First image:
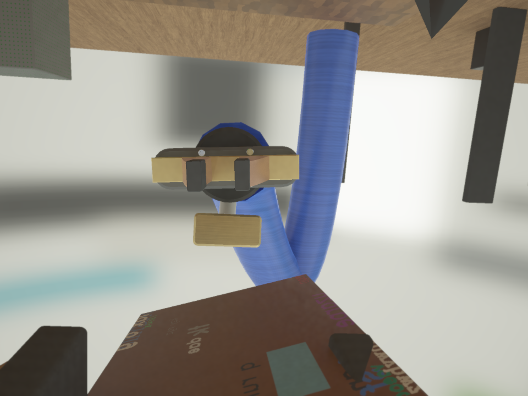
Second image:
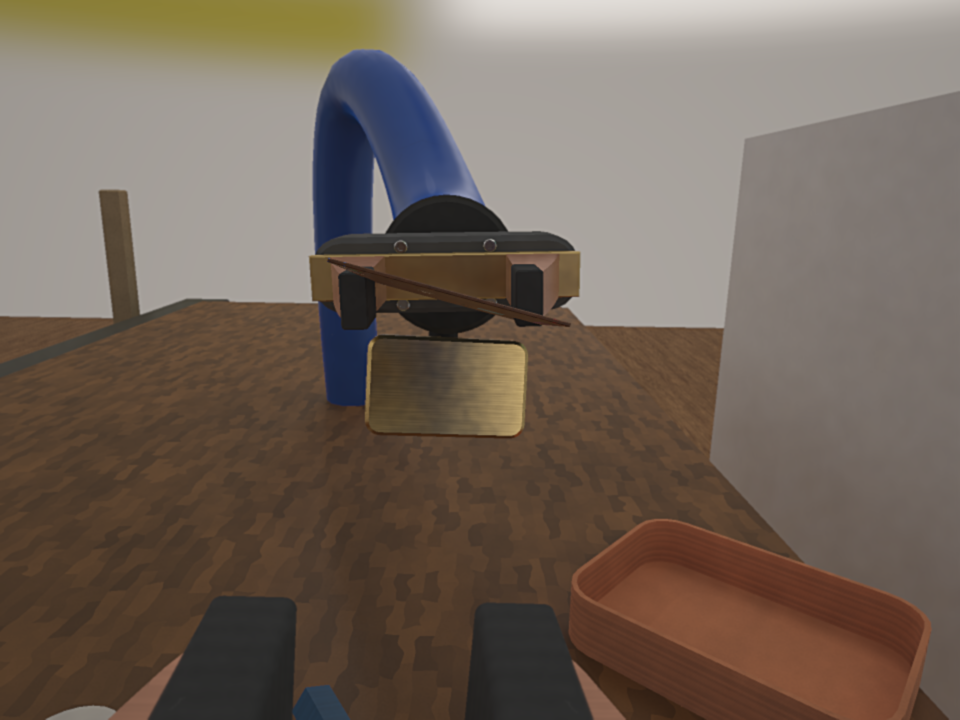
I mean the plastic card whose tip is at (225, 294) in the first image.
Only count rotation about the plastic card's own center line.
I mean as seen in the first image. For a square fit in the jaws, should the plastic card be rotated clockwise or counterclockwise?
clockwise
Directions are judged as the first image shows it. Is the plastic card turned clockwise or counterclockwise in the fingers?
counterclockwise
